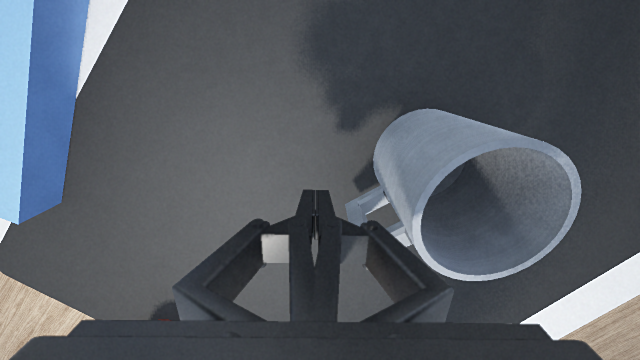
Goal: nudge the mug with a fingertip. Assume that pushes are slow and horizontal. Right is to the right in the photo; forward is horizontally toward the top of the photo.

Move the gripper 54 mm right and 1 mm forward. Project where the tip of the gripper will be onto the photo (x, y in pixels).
(420, 199)

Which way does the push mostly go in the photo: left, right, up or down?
right

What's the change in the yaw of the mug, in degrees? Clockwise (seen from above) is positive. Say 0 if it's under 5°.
0

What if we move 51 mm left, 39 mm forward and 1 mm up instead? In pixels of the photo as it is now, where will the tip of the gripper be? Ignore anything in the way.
(202, 125)
